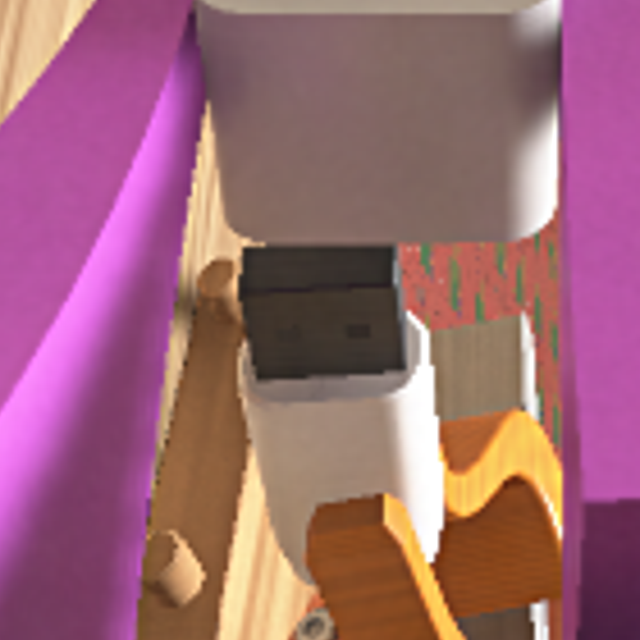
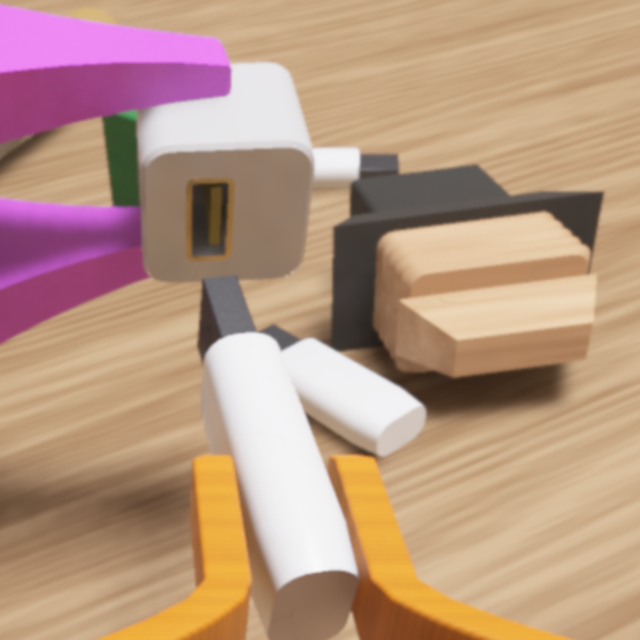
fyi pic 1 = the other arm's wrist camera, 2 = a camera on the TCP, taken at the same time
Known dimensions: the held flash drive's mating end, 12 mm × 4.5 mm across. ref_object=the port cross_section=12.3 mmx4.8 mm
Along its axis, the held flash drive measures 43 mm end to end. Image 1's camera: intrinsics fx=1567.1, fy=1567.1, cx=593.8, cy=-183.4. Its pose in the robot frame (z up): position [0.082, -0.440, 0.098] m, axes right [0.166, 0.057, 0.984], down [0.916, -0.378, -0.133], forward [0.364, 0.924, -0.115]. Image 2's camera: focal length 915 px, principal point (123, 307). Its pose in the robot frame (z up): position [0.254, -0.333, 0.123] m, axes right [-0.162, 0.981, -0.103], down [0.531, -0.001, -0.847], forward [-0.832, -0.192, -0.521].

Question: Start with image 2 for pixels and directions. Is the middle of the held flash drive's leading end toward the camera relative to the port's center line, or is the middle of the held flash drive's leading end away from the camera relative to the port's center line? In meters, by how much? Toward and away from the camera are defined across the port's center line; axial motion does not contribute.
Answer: Away, 0.006 m

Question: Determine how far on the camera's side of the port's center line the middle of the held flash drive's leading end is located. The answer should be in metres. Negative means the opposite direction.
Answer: -0.006

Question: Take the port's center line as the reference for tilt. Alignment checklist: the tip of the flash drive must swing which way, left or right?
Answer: right

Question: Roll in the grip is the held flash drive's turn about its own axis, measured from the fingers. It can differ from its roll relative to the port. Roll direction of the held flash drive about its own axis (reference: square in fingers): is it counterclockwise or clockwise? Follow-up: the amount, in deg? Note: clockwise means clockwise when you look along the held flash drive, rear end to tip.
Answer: 0°

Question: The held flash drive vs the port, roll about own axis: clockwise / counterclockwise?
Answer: Clockwise

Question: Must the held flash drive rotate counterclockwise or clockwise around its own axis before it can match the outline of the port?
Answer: Counterclockwise
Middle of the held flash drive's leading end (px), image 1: (318, 263)
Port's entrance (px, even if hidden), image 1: (393, 156)
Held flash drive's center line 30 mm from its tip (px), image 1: (351, 470)
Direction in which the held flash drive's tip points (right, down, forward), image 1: [0.01, -0.78, -0.62]
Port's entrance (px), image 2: (209, 220)
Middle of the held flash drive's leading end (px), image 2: (216, 311)
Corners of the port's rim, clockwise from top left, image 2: (191, 183), (229, 181), (225, 255), (190, 256)
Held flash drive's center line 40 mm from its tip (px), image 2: (304, 584)
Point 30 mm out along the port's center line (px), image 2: (232, 389)
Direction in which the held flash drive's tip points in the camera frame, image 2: [-0.14, -0.66, 0.74]
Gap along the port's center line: 0.011 m
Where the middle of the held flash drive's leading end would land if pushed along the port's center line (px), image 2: (208, 256)
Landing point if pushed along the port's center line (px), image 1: (308, 156)

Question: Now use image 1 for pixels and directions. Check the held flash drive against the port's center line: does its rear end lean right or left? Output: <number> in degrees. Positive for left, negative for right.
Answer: -2

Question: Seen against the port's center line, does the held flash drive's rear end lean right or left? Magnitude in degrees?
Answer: Right, 2°

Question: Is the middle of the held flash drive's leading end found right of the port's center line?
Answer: No

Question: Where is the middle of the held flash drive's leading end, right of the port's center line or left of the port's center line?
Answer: Left
